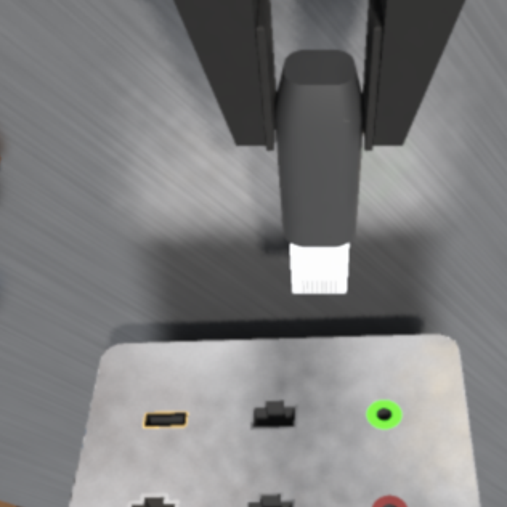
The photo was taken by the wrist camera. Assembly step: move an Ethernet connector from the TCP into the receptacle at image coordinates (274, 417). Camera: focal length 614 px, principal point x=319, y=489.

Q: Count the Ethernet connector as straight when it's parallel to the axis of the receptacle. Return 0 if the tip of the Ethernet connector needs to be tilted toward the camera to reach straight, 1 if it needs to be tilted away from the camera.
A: 0
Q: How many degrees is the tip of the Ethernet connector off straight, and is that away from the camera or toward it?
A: 4°, away from the camera
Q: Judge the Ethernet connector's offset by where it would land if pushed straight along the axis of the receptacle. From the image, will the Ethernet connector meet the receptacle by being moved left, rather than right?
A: Yes
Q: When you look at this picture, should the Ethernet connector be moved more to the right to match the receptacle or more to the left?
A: left
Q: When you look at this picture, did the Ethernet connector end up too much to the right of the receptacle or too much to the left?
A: right
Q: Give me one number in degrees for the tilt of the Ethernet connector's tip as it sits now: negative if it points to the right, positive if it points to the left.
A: +2°
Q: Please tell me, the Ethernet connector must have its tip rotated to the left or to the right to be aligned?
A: To the right.
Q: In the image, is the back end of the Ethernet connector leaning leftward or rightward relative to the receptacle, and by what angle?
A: Rightward, 2°
